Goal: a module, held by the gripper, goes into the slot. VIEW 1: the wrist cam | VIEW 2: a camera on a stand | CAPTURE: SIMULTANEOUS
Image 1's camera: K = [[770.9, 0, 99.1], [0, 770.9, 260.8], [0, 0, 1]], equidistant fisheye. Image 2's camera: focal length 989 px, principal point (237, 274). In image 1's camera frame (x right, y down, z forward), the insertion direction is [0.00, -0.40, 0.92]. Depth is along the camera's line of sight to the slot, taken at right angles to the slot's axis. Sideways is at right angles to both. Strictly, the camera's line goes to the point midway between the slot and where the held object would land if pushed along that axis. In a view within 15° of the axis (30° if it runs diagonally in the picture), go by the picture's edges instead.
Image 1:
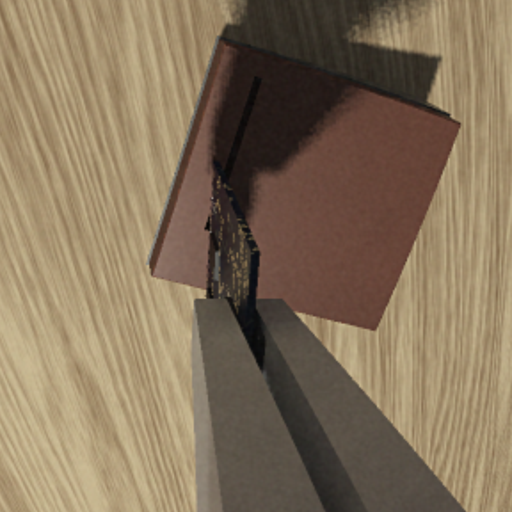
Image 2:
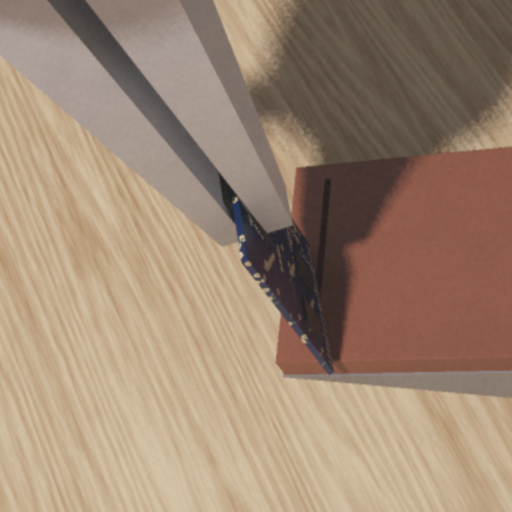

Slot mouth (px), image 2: (322, 240)
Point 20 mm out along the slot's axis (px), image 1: (247, 180)
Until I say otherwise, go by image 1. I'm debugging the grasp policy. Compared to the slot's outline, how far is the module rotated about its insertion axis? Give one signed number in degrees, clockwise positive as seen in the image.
-15°
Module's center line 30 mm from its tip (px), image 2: (281, 253)
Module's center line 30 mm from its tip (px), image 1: (226, 287)
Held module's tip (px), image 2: (318, 307)
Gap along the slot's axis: 0.2 cm
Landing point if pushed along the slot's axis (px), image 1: (211, 236)
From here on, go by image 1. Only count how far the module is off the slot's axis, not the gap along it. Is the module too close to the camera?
No.
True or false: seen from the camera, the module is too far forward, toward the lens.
False
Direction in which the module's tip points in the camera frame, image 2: [0.37, 0.46, 0.80]
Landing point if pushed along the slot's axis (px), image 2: (320, 310)
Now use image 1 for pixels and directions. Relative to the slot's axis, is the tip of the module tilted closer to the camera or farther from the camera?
Farther
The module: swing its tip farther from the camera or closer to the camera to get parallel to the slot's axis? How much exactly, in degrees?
Closer, 2°
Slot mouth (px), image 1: (232, 155)
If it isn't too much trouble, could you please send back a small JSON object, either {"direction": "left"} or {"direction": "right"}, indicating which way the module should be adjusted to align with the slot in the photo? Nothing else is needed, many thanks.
{"direction": "right"}
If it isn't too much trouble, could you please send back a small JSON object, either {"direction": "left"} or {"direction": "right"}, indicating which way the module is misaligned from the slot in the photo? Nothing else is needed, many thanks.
{"direction": "left"}
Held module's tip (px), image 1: (212, 239)
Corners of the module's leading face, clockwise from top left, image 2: (304, 247), (309, 245), (334, 373), (328, 374)
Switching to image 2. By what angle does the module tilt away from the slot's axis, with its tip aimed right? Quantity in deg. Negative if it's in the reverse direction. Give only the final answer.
1
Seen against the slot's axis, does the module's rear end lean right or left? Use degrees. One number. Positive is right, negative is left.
-1
